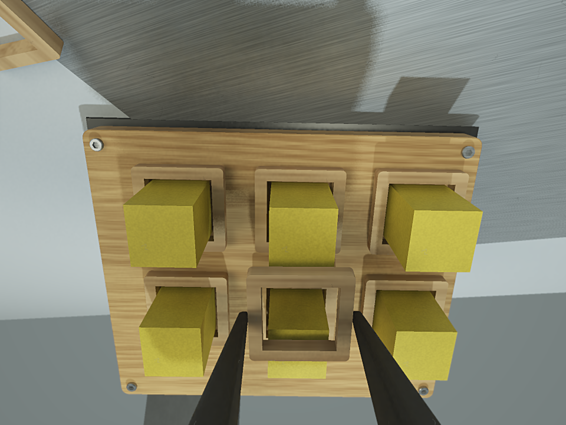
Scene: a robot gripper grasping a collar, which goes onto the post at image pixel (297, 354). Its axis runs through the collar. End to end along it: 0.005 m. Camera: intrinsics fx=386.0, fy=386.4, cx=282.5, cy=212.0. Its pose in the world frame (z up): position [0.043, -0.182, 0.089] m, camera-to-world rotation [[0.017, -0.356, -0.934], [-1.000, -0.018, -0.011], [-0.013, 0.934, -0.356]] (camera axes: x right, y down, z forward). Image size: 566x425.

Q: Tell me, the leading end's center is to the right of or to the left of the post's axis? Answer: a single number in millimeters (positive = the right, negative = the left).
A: 1.7
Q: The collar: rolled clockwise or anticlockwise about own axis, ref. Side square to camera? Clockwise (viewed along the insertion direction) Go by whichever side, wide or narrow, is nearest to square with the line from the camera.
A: clockwise
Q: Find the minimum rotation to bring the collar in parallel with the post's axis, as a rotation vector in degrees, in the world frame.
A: [0, 2, -1]
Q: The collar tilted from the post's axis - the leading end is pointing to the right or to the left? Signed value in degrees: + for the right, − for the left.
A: 1
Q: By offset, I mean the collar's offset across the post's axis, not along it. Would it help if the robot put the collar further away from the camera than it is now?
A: Yes
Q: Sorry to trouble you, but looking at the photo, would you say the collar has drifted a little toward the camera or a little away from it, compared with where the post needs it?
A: toward
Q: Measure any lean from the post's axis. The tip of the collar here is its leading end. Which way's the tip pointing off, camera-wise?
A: Toward the camera.
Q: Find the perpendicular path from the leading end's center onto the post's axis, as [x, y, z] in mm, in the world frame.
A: [-14.1, -0.2, 16.2]
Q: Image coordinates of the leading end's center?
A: (299, 310)
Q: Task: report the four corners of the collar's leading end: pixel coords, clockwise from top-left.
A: (247, 265), (353, 266), (346, 350), (250, 349)
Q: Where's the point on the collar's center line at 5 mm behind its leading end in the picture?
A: (300, 319)
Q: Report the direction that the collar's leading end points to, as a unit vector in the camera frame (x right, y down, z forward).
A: [0.01, -0.38, 0.92]
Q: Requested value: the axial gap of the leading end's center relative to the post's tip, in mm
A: 3.2 mm
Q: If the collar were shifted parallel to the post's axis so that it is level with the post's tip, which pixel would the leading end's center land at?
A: (299, 304)
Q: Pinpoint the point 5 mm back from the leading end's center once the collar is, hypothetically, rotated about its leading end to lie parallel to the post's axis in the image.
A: (300, 319)
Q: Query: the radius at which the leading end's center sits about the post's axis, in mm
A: 21.5 mm
